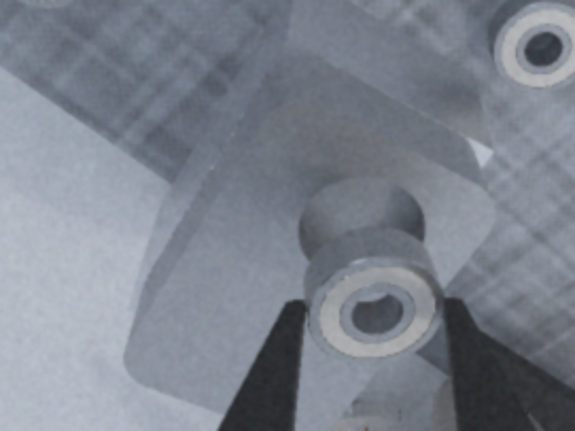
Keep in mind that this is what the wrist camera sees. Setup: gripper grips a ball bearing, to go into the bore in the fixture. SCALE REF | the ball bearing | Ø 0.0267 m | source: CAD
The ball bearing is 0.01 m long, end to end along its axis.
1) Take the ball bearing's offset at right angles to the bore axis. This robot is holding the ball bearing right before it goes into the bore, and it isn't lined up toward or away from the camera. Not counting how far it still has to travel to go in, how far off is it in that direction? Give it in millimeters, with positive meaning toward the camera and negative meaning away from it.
-2 mm
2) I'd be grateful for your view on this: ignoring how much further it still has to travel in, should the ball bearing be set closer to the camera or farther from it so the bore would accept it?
closer
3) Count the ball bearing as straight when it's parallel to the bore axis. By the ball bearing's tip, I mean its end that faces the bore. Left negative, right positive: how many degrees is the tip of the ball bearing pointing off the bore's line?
-5°
